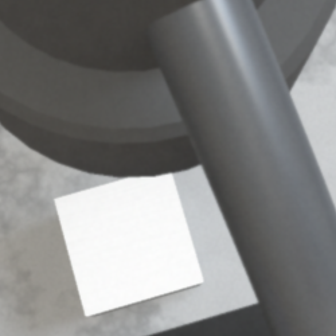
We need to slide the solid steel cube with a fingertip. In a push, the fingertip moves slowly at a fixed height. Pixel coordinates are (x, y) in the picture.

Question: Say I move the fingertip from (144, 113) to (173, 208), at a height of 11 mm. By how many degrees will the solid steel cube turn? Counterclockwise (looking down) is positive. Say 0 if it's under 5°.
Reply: -18
